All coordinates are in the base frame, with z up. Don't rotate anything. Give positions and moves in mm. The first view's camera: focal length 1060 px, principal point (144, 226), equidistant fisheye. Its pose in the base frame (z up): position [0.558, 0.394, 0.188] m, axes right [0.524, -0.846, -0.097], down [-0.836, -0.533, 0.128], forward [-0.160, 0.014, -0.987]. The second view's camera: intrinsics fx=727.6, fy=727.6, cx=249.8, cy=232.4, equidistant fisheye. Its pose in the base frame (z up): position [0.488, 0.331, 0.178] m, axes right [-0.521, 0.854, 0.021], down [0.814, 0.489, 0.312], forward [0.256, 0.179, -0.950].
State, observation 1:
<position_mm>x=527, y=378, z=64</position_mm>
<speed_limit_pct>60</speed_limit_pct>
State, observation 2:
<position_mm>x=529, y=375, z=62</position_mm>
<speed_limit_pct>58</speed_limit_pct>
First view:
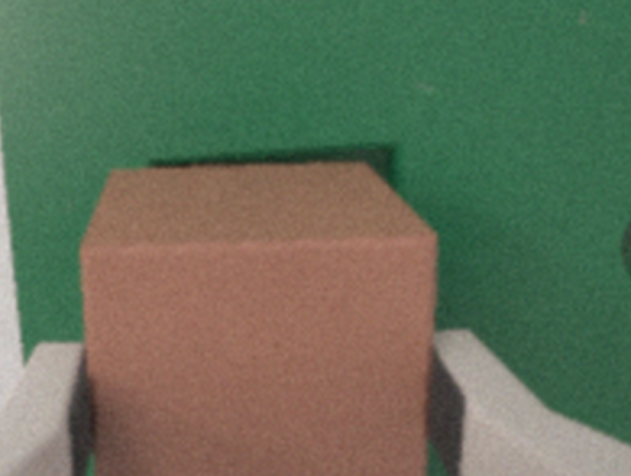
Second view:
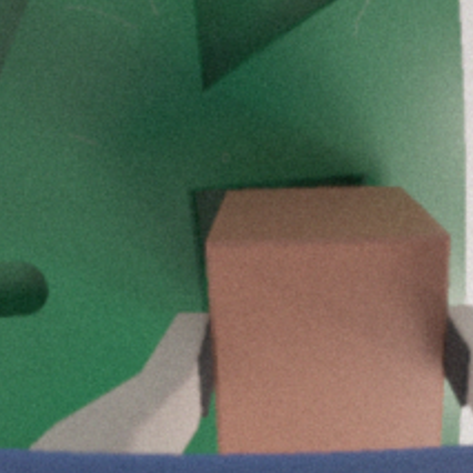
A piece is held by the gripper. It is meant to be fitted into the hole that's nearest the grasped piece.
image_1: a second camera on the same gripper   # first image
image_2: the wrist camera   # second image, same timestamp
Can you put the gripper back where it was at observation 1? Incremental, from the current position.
x=-2, y=3, z=2

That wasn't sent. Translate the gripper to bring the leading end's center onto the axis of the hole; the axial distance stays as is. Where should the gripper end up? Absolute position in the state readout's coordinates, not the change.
x=533, y=369, z=62

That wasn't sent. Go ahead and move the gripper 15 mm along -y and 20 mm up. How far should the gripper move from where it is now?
x=0, y=-15, z=20
